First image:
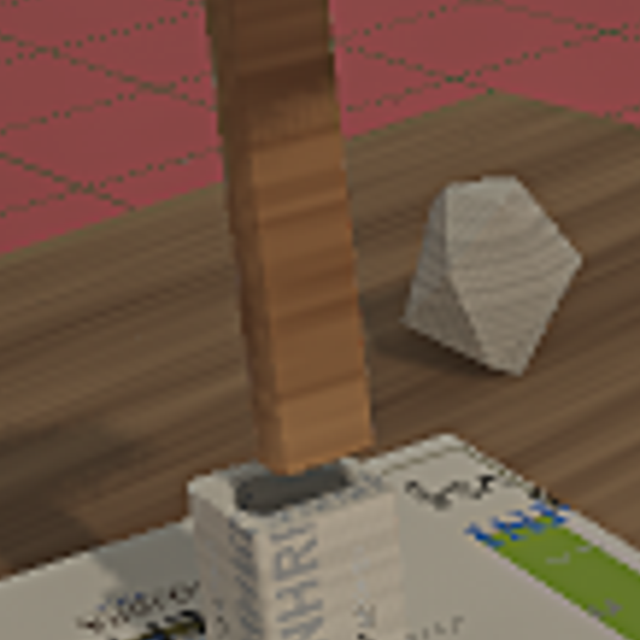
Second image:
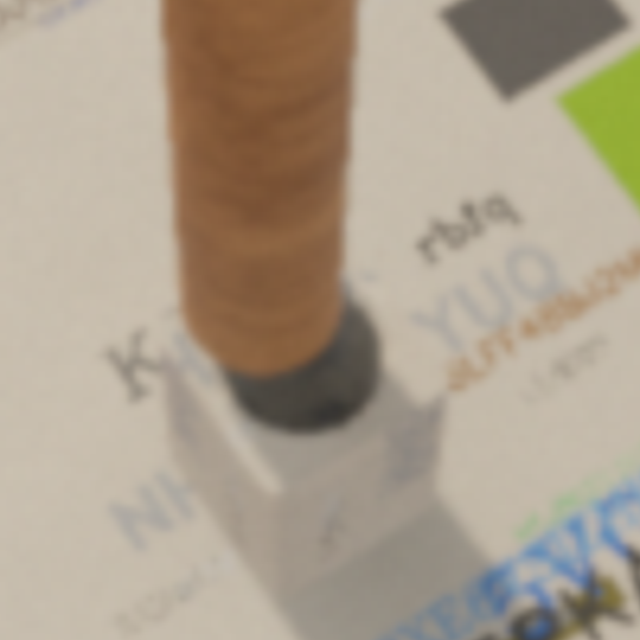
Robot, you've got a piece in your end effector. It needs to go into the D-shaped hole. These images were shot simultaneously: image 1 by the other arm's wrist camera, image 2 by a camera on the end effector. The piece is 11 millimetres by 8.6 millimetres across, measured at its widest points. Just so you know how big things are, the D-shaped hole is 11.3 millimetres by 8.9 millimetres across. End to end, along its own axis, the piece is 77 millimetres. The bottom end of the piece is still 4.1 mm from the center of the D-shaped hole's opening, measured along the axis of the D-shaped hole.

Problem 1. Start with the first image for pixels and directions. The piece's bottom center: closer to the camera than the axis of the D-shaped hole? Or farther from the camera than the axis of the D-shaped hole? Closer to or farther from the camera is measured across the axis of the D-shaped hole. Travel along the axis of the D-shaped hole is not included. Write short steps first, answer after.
The first image: bottom at (315, 455), D-shaped hole at (291, 486)
The second image: bottom at (260, 302), D-shaped hole at (303, 355)
Let g be the gap along the axis, d the offset away from the first image's camera, and s the offset to the right in the first image
s ≈ 2.6 mm
In the first image it looks 2.6 mm out along the axis: 0.9 g + 0.43 d = 2.6
In the second image it looks 3.5 mm out along the axis: 0.39 g - 0.91 d - 0.14 s = 3.5
Solving: g = 4.1 mm, d = -2.5 mm
=> Closer

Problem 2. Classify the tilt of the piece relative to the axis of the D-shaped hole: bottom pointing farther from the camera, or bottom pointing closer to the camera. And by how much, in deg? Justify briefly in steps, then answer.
If it were straight, the piece would be seen about 65° from end-on
It's seen about 65° from end-on
Its back end leans 65 - 65 = 0°
=> 0 degrees

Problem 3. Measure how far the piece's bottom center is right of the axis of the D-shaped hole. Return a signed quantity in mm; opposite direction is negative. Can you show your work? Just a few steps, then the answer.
Bottom at (315, 455), D-shaped hole at (291, 486)
Gap along the axis ≈ 4.1 mm
Pushed straight in, it lands at (319, 494)
Its miss has a component of 27.1 px right
Scale that way ≈ 10.6 px/mm
Offset = 27.1 / 10.6 = 2.6 mm
=> 2.6

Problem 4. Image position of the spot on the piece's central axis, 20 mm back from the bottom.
(294, 259)

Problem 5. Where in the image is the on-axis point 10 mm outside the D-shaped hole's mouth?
(281, 391)

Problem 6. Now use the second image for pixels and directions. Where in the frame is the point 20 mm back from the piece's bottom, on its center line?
(260, 163)

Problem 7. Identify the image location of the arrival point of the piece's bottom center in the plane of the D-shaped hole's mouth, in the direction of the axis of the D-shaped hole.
(260, 327)
